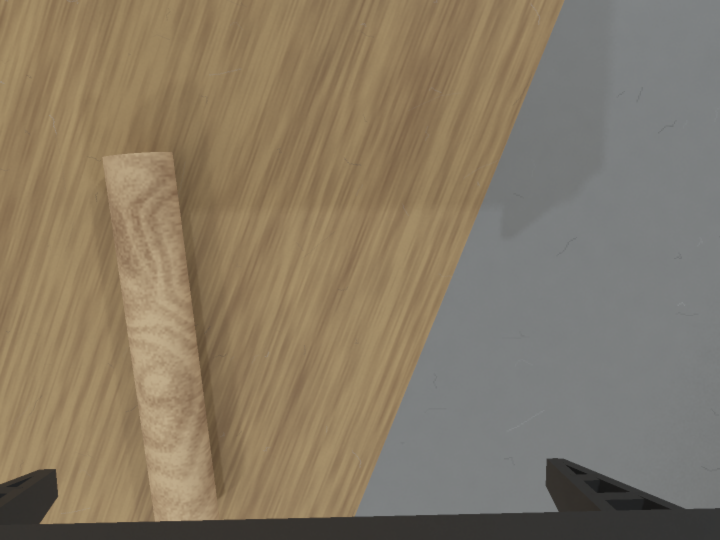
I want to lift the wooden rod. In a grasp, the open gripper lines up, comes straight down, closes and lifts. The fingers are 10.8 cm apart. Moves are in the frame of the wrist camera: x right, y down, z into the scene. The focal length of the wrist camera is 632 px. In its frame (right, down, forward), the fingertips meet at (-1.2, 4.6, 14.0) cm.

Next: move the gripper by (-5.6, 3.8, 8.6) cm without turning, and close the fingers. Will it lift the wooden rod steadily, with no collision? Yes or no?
Yes
